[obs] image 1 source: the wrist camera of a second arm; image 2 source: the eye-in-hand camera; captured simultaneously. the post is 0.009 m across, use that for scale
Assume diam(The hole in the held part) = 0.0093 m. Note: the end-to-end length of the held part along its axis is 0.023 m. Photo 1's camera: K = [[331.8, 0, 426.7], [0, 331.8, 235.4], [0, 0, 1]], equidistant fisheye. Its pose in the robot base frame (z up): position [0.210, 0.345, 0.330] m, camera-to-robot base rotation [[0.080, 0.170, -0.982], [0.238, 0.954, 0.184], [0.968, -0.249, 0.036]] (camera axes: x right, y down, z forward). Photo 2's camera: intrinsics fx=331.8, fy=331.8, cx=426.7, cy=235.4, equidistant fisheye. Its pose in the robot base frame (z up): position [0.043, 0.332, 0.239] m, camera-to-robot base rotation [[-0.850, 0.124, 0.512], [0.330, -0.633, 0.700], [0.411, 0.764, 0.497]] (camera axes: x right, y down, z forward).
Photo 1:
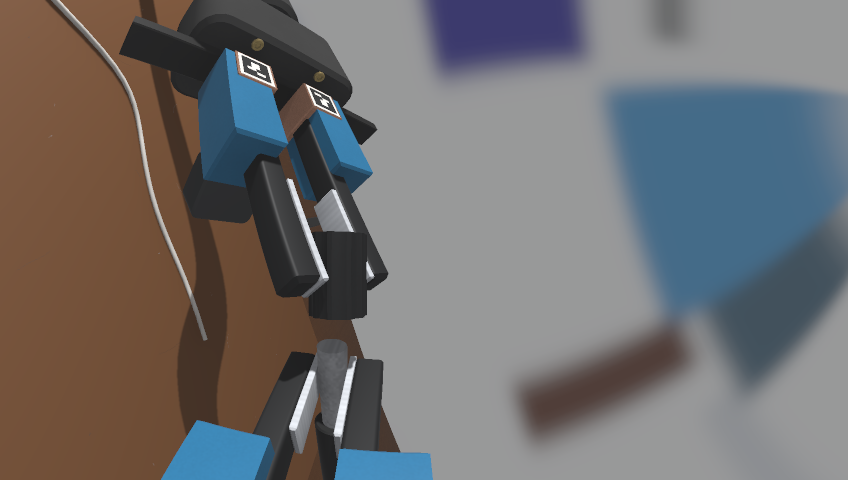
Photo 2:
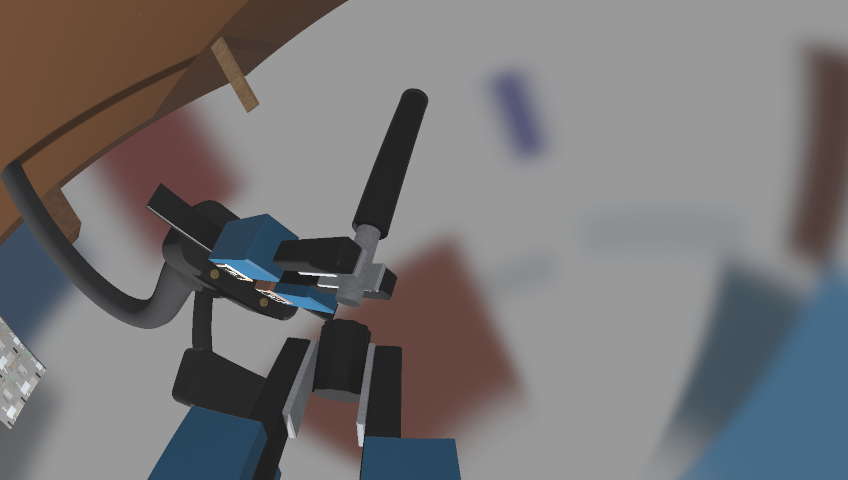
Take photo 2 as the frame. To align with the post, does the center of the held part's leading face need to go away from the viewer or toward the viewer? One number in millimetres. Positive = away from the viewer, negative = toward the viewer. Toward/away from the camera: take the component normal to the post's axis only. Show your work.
Photo 2: leading end at (346, 329), post at (347, 302)
Photo 1: leading end at (337, 315), post at (331, 345)
Let g be the gap along the axis, d the offset away from photo 2's camera, and s the offset to the right in photo 2
s ≈ 2.2 mm
In photo 2 it looks 9.1 mm out along the axis: 0.96 g + 0.27 d = 9.1
In photo 1 it looks 8.7 mm out along the axis: 0.87 g - 0.41 d + 0.25 s = 8.7
Solving: g = 9.4 mm, d = 0.1 mm
=> -0.1
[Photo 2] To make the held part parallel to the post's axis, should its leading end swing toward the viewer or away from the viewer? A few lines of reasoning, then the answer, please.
If it were straight, the held part would be seen about 79° from end-on
It's seen about 66° from end-on
Its tail end leans 79 - 66 = 13° toward the viewer, so its leading end points away from the viewer
=> toward
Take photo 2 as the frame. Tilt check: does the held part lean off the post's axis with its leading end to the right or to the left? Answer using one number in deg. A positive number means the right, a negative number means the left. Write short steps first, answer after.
Leading end at (346, 329)
20 mm back along its center line: (339, 386)
If it were straight, that would be at (331, 387)
The difference has a component of 7.9 px to the right
At about 3.19 px/mm, that's 7.9 / 3.19 = 2.5 mm
Its tail end leans asin(2.5 / 20) = 7° that way, so its leading end points to the left
=> -7
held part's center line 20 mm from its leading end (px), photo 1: (337, 244)
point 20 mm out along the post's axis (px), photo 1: (331, 280)
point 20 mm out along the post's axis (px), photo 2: (331, 357)
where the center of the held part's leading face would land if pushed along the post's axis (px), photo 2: (353, 304)
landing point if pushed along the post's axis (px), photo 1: (338, 344)
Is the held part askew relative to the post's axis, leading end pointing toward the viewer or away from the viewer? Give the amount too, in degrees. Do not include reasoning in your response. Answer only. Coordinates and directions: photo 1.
toward, 15°
